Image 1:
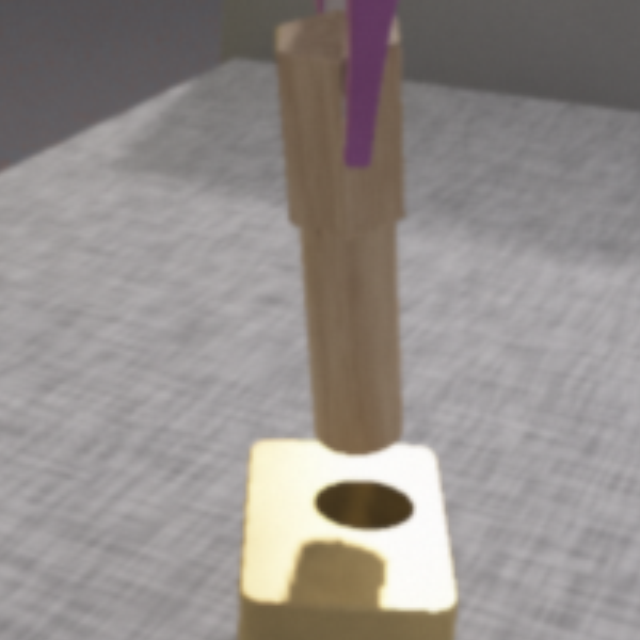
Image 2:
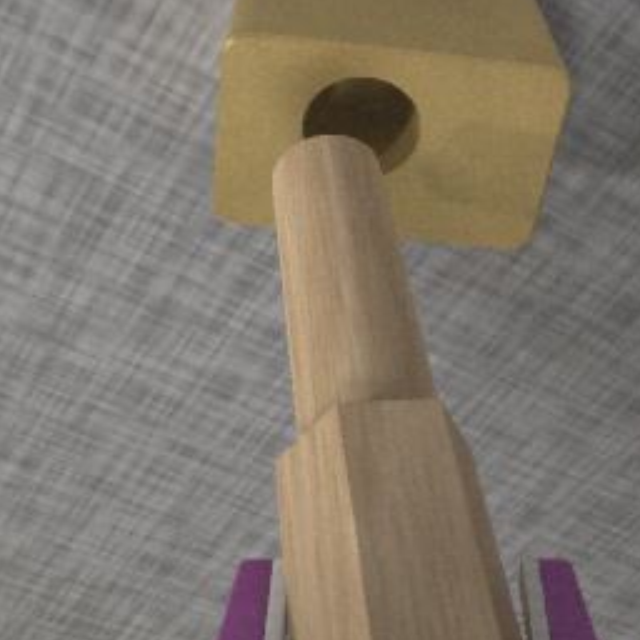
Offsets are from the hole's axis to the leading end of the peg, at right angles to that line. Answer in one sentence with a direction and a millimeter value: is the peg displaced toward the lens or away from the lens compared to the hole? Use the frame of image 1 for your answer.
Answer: It is displaced 5.9 mm away from the lens.
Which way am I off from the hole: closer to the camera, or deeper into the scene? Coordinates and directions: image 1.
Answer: Deeper into the scene.
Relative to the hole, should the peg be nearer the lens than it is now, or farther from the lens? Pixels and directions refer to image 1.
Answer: Nearer
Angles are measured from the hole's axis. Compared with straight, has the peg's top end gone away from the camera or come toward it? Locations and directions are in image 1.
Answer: Toward
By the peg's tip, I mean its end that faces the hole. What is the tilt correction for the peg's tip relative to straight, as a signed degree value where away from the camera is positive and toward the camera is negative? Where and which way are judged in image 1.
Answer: -9°
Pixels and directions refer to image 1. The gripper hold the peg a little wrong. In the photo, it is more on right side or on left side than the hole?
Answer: Left side
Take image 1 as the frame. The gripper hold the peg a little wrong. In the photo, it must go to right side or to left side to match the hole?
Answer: Right side
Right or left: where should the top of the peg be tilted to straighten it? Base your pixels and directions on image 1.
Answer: right
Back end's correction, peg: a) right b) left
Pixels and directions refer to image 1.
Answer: a
